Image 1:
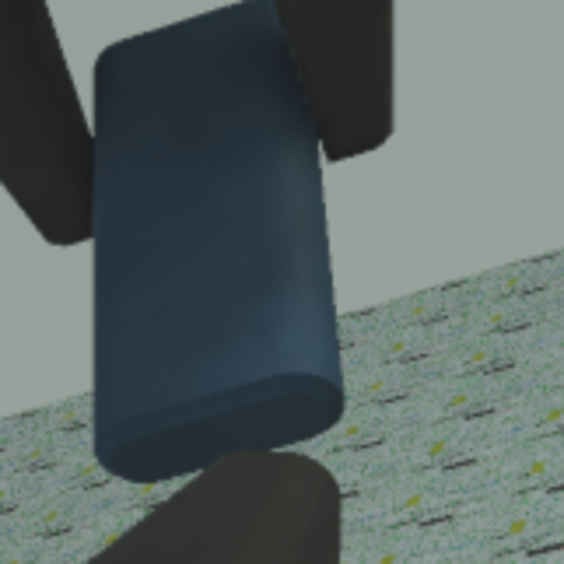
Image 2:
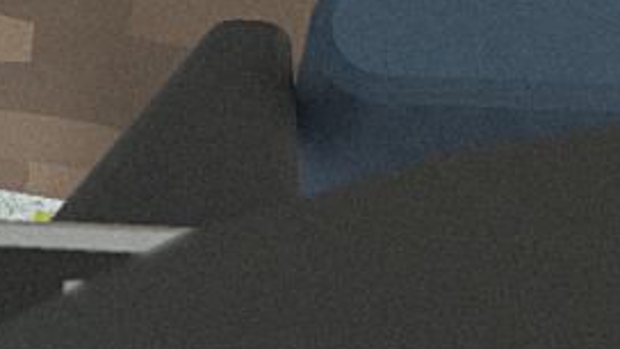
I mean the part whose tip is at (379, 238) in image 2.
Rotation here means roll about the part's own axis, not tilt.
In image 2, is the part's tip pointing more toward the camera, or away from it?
away
